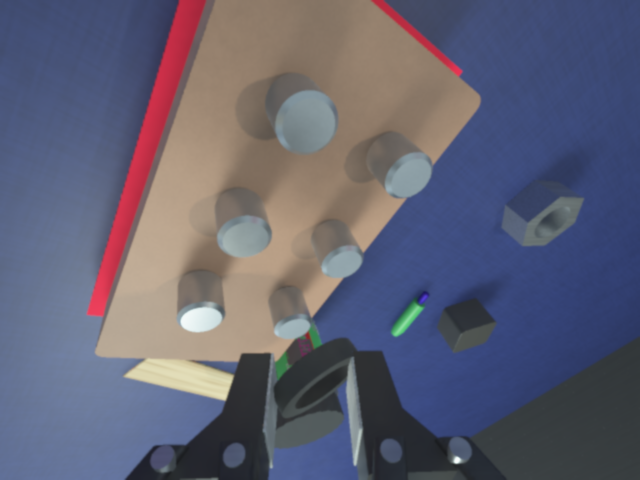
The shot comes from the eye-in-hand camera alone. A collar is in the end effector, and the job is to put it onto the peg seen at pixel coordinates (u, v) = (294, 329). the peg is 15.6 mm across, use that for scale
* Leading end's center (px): [312, 367]
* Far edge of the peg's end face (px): [296, 337]
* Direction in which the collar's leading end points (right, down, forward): [-0.55, -0.65, 0.53]
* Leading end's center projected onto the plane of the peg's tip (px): [293, 304]
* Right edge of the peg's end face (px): [309, 324]
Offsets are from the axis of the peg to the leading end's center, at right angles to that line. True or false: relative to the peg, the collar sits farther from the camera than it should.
False
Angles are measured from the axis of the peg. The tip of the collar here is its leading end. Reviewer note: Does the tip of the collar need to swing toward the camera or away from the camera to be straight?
The tip needs to swing 9° away from the camera.
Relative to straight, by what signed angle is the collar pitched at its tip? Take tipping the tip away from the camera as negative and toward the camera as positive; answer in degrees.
+9°
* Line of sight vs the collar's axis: 74°
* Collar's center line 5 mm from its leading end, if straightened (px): [317, 382]
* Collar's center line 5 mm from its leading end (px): [321, 381]
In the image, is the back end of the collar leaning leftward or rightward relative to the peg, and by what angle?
Rightward, 16°
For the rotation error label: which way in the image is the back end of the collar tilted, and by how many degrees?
Right, 16°
